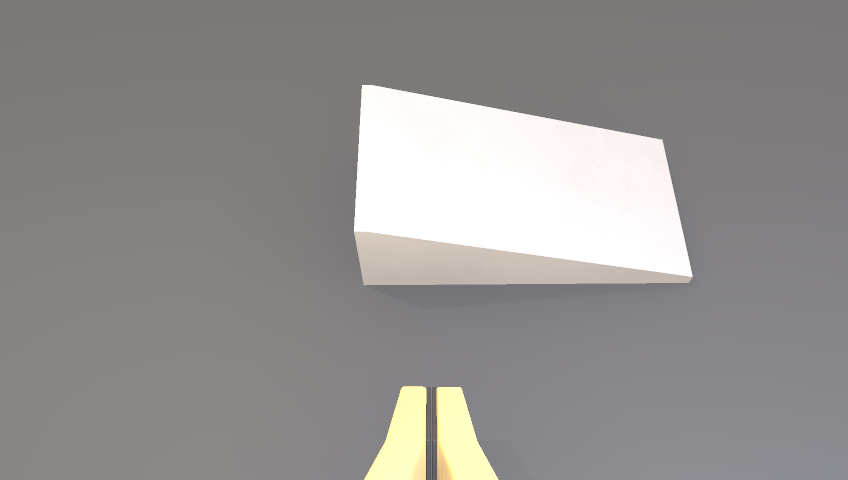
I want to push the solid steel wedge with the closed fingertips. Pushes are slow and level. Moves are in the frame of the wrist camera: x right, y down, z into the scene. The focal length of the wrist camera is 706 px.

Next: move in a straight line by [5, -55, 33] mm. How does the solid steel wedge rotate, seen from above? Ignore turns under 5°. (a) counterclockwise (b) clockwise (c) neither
b
